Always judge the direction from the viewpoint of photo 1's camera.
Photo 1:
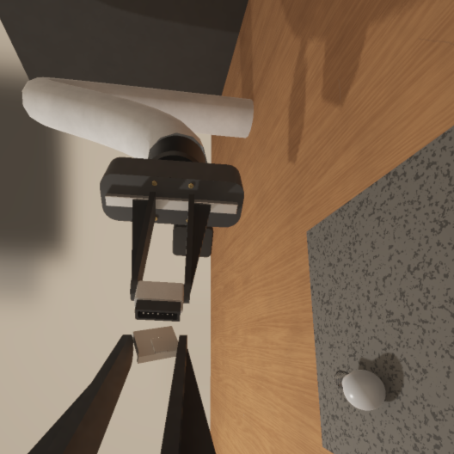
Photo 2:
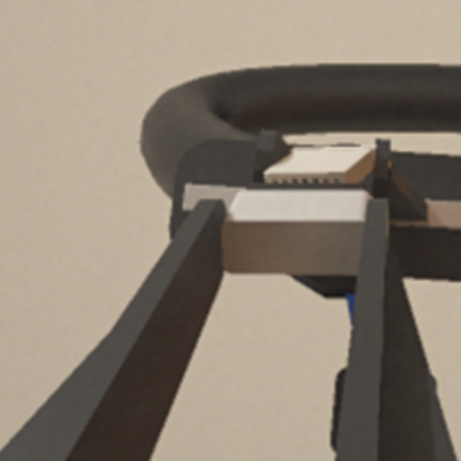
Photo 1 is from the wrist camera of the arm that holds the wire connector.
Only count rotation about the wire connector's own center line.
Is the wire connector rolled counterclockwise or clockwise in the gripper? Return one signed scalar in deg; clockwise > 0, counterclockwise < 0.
+14
